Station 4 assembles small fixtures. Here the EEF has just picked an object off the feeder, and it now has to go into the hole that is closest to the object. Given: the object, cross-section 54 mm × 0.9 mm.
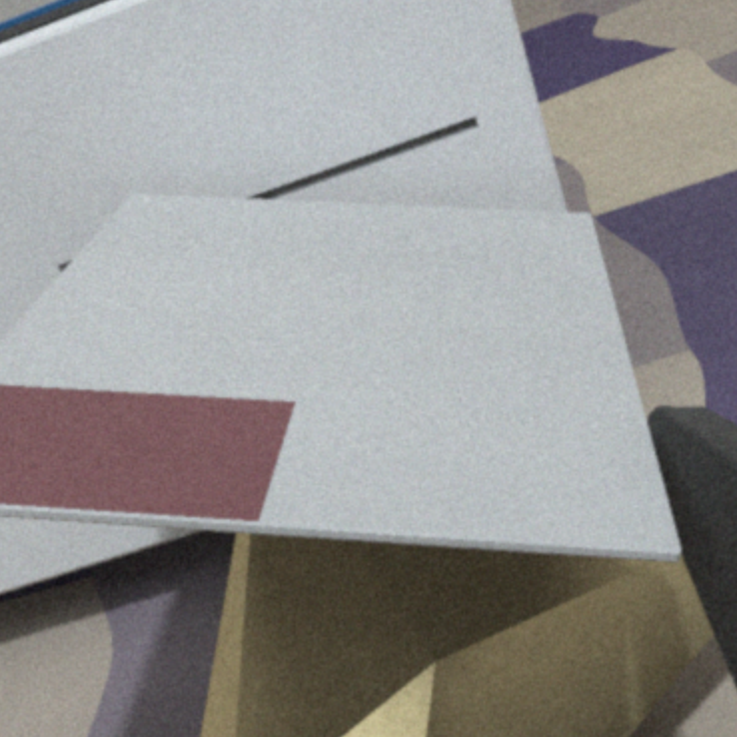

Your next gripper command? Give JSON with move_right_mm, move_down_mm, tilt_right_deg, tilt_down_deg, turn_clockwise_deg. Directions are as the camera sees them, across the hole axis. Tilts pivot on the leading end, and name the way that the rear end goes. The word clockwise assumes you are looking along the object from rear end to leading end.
{"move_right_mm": -11.6, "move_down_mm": 0.3, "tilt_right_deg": 5, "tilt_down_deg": -2, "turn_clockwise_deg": -21}
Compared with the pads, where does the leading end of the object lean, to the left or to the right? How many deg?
7 degrees right
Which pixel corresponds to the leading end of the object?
(357, 206)
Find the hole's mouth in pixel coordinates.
(262, 197)
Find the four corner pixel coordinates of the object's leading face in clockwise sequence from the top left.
(144, 193), (578, 212), (577, 219), (144, 201)
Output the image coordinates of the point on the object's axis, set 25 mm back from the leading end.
(339, 266)
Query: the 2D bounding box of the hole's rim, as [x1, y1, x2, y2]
[64, 119, 470, 272]
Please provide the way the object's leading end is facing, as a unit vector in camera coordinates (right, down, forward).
[0.13, -0.47, 0.87]
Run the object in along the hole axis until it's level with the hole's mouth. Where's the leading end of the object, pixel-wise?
(357, 195)
